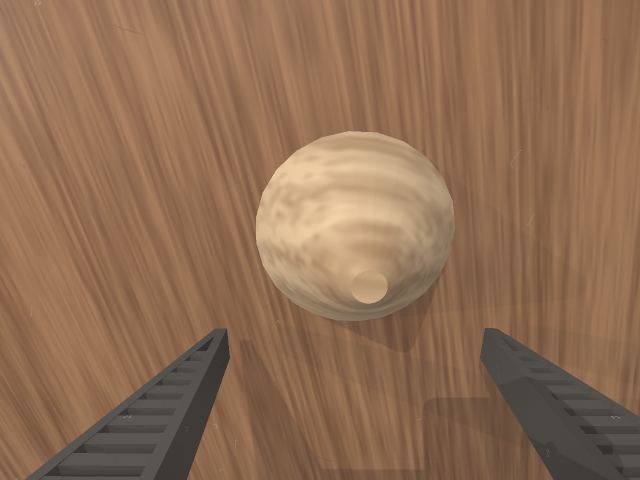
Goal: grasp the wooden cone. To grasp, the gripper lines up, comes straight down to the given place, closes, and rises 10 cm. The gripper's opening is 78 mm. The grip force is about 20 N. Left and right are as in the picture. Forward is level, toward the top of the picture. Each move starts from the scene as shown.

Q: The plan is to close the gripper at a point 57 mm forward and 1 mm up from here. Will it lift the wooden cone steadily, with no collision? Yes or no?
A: No

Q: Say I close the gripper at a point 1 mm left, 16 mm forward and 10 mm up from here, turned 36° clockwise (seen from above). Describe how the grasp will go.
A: It slips out of the fingers as they lift.
